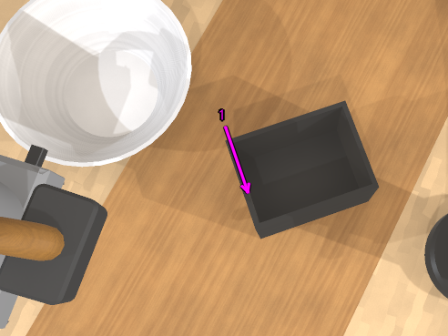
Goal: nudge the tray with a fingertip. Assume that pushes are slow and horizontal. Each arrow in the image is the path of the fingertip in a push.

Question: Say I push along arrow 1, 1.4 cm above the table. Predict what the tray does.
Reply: It slides, and turns counterclockwise by about 30° (seen from above).
